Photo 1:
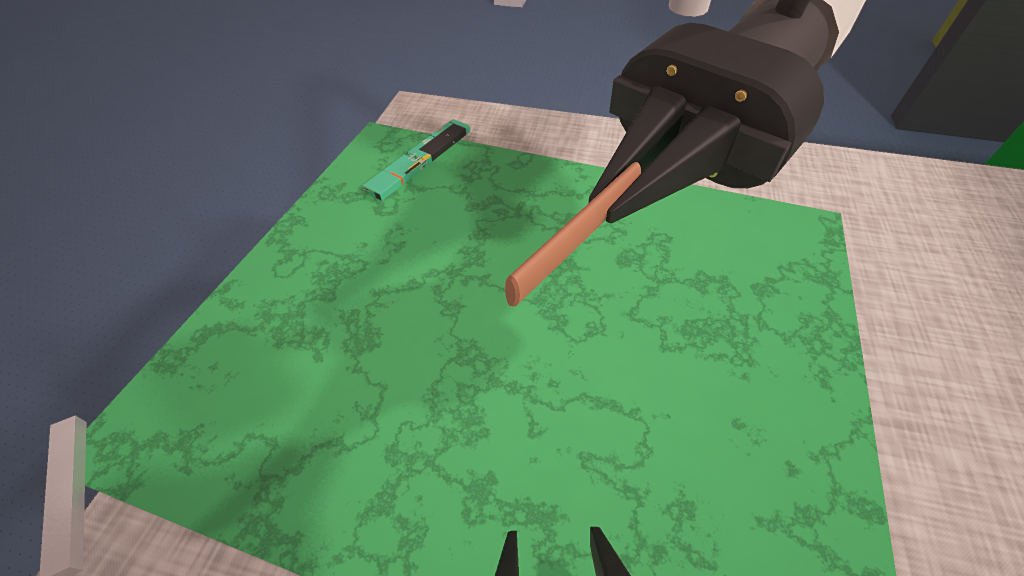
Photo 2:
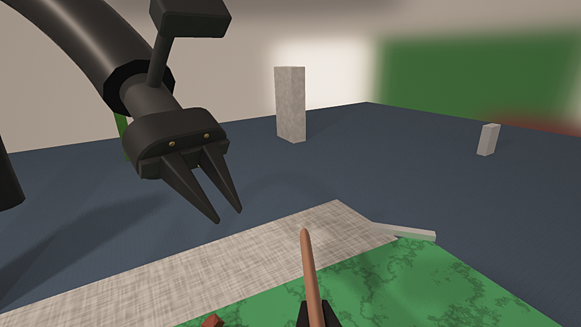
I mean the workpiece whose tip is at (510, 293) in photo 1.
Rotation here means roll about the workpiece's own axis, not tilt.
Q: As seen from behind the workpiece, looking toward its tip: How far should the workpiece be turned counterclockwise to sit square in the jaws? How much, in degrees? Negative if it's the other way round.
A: -6
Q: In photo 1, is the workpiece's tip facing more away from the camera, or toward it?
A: Toward
